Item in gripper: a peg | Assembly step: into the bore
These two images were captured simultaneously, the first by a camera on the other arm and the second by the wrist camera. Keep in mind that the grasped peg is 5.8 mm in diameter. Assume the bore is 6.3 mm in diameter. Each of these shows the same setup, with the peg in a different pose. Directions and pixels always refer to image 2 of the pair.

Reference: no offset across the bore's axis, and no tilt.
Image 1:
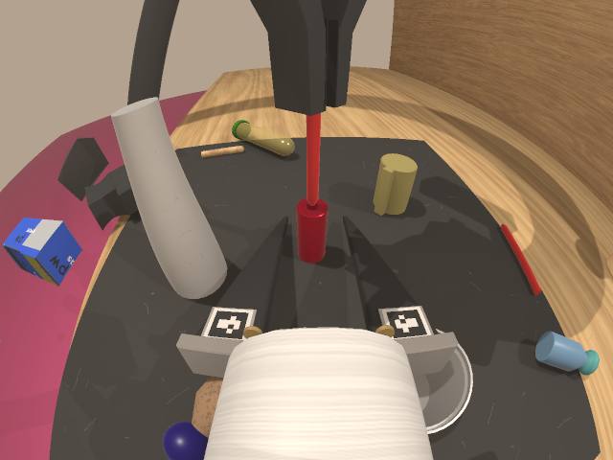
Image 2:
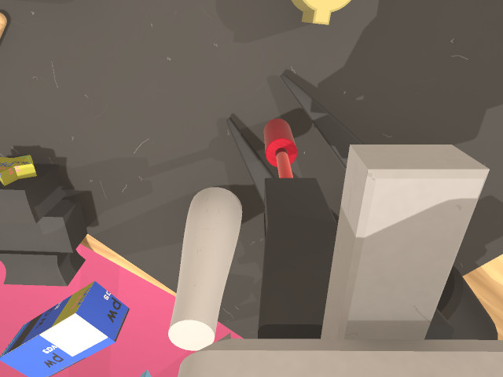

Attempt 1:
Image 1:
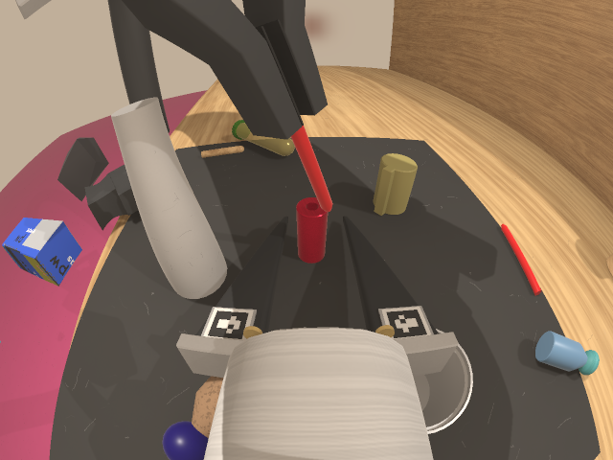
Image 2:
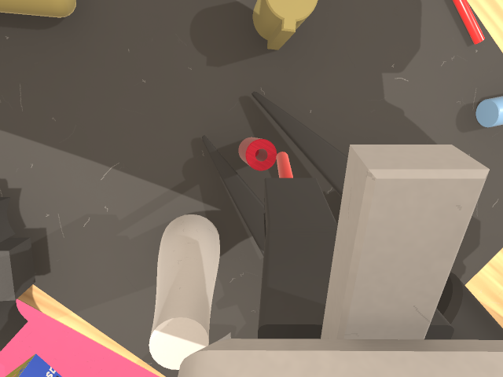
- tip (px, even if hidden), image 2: (281, 154)
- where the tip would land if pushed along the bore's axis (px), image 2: (280, 154)

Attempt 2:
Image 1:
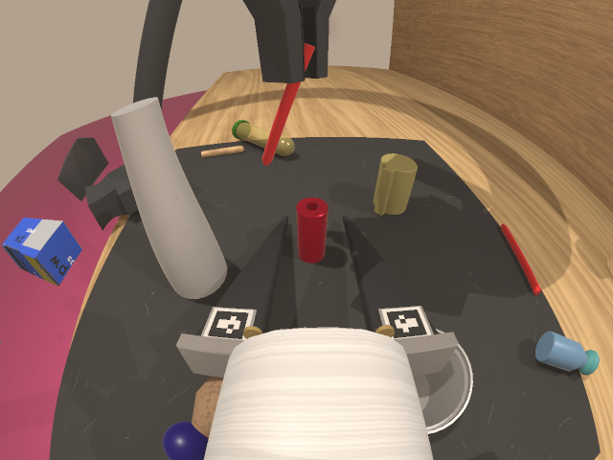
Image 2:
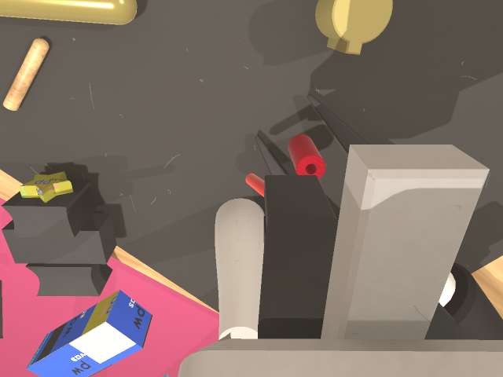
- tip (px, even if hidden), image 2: (248, 177)
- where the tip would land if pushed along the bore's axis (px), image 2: (248, 167)

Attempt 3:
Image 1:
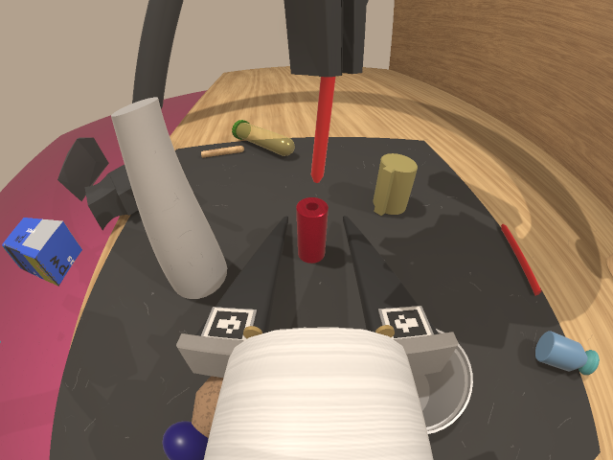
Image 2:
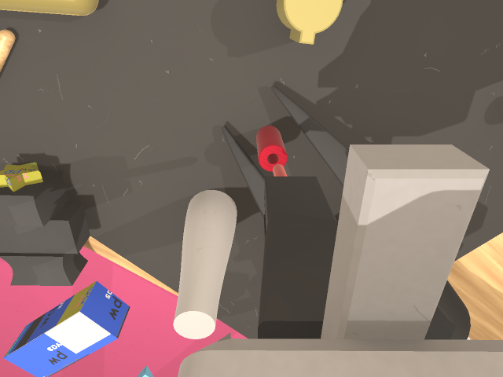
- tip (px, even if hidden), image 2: (277, 167)
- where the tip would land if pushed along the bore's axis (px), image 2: (275, 156)
